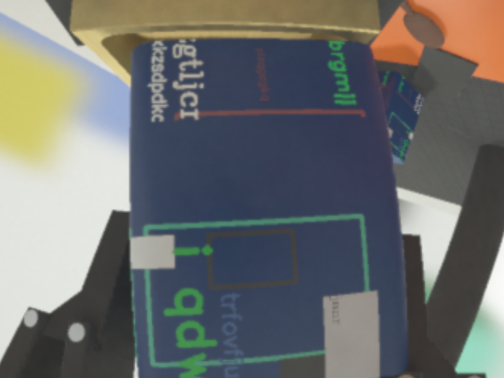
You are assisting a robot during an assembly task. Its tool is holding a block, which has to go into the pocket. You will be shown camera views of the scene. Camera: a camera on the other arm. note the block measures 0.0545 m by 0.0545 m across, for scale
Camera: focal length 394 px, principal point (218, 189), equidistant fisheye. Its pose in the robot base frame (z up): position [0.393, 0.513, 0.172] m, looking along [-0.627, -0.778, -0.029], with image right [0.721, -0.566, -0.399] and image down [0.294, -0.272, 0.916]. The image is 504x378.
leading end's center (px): (246, 91)
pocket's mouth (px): (224, 66)
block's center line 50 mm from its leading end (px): (259, 282)
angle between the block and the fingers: 22°
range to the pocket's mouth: 10.9 cm
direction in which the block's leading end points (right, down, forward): [-0.05, -0.98, 0.18]
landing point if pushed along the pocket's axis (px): (245, 66)
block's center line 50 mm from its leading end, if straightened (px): (245, 276)
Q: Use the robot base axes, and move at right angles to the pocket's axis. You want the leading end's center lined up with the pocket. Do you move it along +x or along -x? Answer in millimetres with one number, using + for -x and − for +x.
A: +4.5
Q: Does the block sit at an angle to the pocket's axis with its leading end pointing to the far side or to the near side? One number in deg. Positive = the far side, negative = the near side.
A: +13
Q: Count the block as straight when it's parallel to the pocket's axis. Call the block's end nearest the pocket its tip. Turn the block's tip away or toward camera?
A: toward
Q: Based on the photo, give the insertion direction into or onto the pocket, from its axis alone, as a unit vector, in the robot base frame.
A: [-0.27, 0.31, -0.91]
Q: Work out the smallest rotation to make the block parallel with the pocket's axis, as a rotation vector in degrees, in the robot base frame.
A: [8, -10, -5]
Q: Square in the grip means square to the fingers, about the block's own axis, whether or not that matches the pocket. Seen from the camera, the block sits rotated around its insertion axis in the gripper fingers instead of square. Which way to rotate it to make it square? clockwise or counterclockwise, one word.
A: counterclockwise
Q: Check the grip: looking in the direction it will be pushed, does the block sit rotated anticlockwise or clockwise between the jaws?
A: It sits rotated clockwise between the jaws.
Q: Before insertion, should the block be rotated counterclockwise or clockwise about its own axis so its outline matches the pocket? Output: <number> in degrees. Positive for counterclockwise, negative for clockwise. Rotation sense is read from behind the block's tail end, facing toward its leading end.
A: +3
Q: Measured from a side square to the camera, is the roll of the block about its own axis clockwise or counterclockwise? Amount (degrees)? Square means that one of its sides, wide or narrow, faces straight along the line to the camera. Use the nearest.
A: clockwise, 8°
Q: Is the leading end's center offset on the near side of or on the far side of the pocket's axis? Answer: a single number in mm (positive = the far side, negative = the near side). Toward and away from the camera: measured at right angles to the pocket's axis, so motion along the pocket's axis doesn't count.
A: -0.1
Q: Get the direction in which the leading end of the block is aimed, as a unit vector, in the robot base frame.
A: [-0.44, 0.15, -0.88]
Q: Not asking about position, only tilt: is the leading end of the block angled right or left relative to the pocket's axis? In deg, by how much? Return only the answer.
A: left, 4°
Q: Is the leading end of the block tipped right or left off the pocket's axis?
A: left
